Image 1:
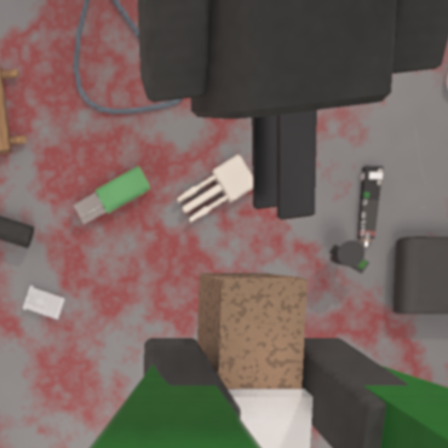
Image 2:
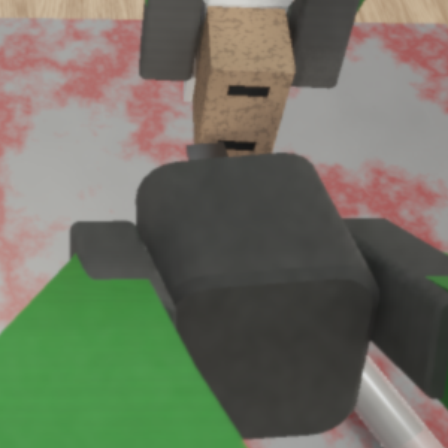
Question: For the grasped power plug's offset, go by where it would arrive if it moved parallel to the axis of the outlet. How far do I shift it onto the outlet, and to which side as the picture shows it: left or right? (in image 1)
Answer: 5.5 mm to the left
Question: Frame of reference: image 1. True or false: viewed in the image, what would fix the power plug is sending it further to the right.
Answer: False
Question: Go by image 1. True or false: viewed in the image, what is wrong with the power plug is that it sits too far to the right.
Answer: True
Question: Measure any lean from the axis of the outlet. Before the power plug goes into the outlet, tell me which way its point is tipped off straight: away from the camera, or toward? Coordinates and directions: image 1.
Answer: Away
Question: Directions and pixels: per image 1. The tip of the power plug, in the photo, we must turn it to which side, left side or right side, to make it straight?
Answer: left
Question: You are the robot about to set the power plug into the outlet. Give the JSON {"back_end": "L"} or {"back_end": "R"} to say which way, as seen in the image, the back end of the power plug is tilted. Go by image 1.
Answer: {"back_end": "L"}
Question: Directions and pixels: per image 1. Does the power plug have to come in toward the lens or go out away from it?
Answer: in
